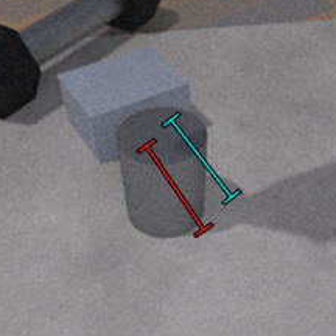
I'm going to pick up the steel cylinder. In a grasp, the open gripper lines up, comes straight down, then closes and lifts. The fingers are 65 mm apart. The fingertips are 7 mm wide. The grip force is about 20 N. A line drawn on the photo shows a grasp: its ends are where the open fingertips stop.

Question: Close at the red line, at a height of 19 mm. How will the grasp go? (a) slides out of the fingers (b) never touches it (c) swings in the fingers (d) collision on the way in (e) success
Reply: e
